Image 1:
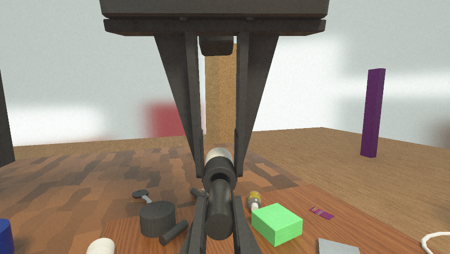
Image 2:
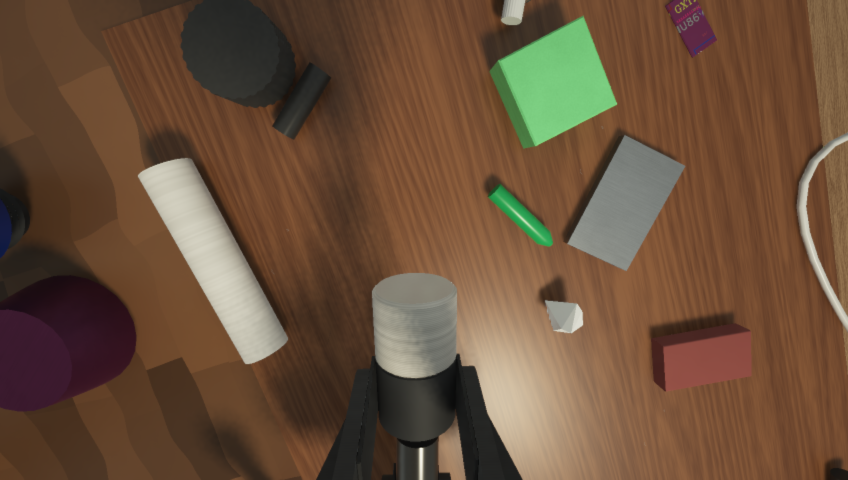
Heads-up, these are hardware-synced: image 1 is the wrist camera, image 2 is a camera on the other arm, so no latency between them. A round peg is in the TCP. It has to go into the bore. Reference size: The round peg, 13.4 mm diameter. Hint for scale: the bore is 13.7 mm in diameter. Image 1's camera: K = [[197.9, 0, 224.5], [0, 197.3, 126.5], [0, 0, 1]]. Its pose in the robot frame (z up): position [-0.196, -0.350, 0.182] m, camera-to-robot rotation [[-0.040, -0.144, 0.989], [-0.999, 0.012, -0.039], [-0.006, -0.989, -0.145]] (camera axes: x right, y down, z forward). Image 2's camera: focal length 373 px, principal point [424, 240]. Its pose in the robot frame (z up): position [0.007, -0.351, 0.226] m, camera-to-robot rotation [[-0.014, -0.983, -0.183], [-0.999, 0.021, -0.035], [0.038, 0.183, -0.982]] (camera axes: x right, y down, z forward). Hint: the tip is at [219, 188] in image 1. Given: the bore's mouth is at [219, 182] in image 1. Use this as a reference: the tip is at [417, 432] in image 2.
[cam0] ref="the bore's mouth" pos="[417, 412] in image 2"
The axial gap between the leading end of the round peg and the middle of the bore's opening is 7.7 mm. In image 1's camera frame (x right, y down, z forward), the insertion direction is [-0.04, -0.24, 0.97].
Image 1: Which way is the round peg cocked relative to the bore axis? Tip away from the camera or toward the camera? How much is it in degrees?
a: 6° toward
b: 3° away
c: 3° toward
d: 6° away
d

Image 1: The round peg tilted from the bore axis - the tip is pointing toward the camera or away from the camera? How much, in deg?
away, 6°

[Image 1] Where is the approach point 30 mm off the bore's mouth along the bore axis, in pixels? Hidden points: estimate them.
[220, 210]

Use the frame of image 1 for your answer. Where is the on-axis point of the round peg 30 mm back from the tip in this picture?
[219, 214]

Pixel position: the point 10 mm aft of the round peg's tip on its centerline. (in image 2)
[417, 461]

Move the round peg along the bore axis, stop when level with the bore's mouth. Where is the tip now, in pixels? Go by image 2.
[417, 412]

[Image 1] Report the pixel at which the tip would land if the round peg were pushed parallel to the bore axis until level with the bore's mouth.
[219, 182]
